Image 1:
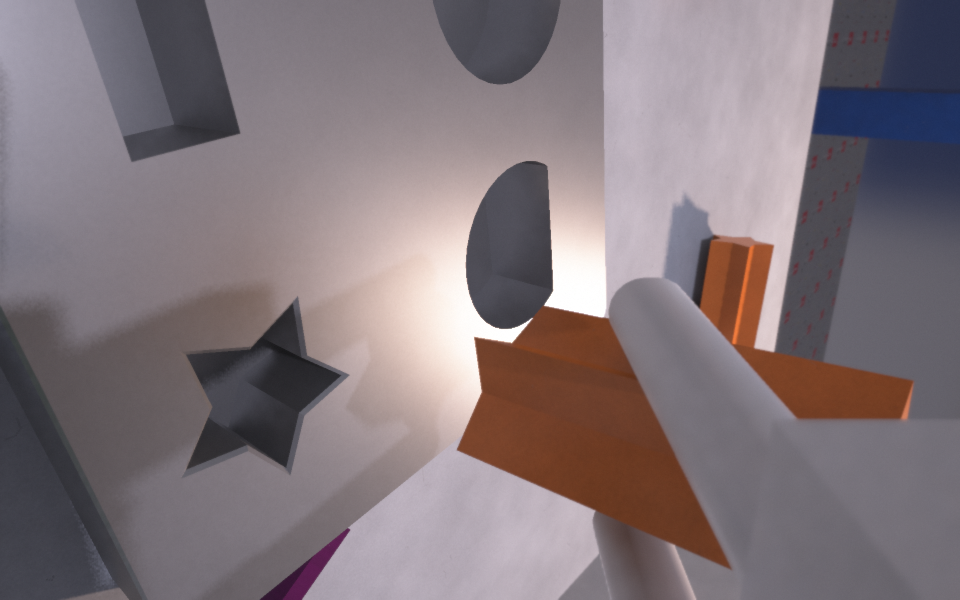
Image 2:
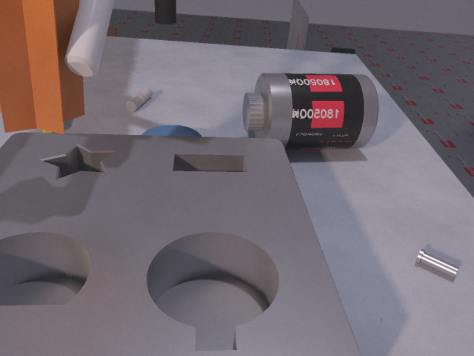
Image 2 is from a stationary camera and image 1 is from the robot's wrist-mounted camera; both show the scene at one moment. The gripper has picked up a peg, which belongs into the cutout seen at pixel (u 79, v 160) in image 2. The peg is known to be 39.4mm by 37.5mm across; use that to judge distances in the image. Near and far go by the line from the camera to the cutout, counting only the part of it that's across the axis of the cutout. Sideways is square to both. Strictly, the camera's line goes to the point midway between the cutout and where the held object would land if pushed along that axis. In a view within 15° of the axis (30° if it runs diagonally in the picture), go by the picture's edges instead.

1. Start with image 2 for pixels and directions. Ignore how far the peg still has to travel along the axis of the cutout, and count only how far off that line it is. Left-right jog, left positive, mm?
-15.5 mm
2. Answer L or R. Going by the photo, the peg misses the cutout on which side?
L
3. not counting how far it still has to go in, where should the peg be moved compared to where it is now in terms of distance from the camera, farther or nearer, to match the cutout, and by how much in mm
farther, 33.7 mm
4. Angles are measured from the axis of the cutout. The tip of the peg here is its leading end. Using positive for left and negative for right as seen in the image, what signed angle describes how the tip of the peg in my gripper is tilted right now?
4°
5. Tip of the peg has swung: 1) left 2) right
1
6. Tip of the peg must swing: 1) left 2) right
2
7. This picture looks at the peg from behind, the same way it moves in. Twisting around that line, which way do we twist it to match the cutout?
Counterclockwise.
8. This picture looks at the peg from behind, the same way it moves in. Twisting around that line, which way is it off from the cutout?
Clockwise.
